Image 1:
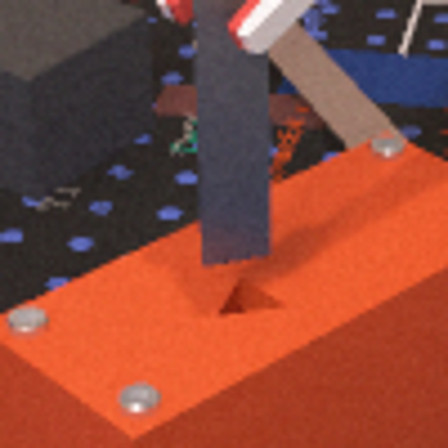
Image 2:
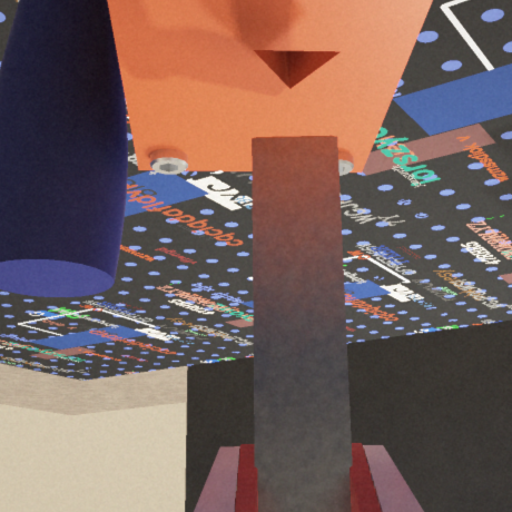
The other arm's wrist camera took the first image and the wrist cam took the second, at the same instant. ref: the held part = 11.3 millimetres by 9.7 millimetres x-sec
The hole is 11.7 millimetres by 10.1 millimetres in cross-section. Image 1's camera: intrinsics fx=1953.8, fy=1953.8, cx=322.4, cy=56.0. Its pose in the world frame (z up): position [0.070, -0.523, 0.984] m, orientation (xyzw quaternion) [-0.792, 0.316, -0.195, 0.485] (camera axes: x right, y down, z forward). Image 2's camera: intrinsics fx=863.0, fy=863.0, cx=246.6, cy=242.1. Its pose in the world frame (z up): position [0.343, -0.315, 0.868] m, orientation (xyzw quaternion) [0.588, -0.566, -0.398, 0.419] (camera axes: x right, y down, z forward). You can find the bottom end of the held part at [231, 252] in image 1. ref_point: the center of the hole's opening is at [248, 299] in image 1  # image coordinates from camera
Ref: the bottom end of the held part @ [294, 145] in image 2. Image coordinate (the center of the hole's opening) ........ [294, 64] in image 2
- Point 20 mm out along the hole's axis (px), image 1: [246, 192]
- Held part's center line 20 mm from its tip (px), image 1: [228, 141]
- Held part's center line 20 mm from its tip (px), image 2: [297, 288]
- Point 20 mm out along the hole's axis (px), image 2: [298, 201]
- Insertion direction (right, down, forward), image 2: [-0.01, -0.94, 0.33]
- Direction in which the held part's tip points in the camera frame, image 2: [-0.01, -0.94, 0.33]
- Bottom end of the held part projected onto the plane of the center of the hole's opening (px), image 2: [292, 77]
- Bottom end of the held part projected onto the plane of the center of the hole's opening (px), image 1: [232, 308]
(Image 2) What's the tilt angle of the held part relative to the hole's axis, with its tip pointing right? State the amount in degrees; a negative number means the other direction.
0.0
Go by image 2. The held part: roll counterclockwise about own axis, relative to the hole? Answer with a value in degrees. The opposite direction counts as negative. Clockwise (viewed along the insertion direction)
+4.2
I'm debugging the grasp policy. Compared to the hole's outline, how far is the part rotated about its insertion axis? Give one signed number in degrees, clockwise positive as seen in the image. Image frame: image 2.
-4.2°
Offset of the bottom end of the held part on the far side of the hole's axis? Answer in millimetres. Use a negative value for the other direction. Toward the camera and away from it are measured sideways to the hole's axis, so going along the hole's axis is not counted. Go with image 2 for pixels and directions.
+3.4
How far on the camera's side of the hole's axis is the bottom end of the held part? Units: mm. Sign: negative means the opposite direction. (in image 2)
-3.4
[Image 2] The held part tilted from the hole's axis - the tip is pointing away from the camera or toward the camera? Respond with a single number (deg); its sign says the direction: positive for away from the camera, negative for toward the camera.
0.0
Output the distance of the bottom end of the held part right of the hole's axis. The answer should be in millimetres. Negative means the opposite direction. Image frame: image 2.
-0.4
